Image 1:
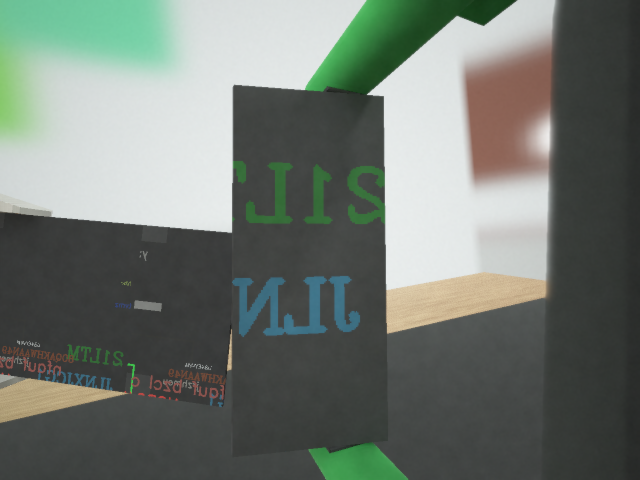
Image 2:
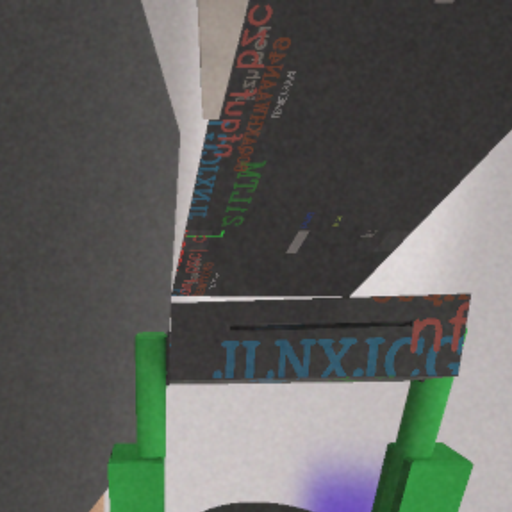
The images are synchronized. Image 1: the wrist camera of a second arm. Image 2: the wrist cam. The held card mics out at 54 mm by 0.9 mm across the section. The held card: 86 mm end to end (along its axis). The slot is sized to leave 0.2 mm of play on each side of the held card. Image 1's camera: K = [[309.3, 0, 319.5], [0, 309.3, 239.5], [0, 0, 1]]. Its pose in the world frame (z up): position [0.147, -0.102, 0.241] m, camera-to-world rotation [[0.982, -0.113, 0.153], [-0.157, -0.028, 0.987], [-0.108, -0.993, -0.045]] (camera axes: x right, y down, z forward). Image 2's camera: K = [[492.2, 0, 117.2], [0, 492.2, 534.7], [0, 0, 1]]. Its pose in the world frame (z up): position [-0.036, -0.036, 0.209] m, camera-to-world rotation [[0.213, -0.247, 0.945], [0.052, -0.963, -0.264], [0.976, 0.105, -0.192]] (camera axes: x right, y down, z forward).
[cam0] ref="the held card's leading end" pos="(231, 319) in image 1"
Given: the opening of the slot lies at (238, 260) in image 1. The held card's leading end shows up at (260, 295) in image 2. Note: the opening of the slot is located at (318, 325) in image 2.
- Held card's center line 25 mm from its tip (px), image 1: (157, 310)
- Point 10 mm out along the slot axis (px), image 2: (328, 320)
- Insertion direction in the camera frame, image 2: [0.10, -0.26, 0.96]
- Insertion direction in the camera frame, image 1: [0.99, 0.00, 0.16]
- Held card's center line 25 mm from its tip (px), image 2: (288, 247)
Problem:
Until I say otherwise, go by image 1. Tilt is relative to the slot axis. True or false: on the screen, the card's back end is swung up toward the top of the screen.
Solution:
True
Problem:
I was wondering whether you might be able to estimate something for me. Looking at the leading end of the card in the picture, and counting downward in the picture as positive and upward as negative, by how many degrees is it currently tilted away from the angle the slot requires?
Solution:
+7°
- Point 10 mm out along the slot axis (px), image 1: (202, 260)
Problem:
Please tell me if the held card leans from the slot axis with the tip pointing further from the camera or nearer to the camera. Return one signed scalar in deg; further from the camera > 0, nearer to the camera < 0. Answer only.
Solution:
-14
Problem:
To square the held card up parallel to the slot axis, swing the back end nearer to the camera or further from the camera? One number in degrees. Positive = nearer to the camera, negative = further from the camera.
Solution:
14
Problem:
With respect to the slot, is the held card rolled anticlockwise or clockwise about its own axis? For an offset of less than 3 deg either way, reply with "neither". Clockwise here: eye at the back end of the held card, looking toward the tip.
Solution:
neither
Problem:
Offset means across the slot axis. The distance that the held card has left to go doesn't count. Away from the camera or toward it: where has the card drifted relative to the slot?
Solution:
Away from it
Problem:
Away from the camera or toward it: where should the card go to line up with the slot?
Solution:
Toward it
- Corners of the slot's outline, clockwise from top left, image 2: (232, 325), (407, 321), (406, 325), (232, 330)
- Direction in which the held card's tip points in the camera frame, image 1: [0.99, 0.09, -0.10]
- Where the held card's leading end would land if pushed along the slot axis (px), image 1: (241, 318)
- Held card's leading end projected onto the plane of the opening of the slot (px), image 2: (258, 297)
